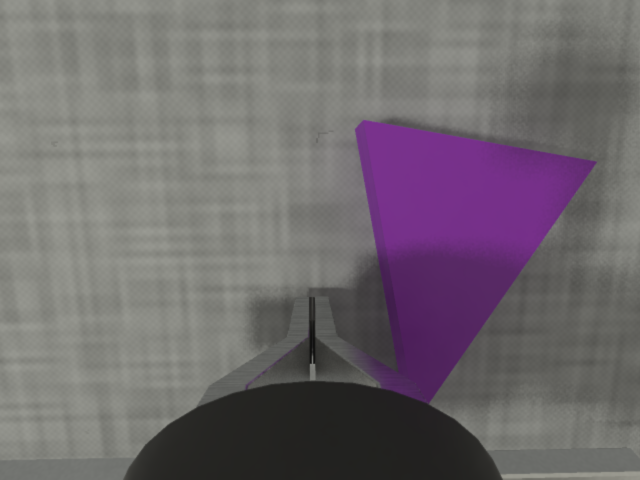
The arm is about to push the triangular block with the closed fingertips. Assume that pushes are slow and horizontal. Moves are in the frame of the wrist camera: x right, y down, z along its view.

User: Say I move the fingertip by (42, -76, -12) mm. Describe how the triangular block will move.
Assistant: It slides, and turns clockwise by about 25° (seen from above).

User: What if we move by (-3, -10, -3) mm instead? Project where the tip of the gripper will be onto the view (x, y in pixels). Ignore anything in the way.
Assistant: (305, 292)

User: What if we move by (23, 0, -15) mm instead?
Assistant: (378, 327)
